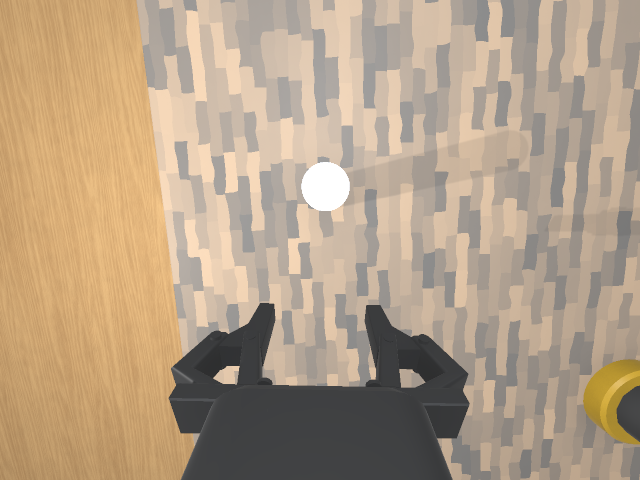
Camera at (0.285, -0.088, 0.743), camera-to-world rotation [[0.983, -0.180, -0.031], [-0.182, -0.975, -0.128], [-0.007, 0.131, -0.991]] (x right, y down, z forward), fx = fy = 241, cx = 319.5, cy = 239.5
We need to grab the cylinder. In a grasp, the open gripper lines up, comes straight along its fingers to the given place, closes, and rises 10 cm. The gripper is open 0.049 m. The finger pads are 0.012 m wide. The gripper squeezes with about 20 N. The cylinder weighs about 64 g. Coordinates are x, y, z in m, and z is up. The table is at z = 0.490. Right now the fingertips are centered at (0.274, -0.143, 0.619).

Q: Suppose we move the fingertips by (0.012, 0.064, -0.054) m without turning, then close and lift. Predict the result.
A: It's held firmly, and lifts cleanly.
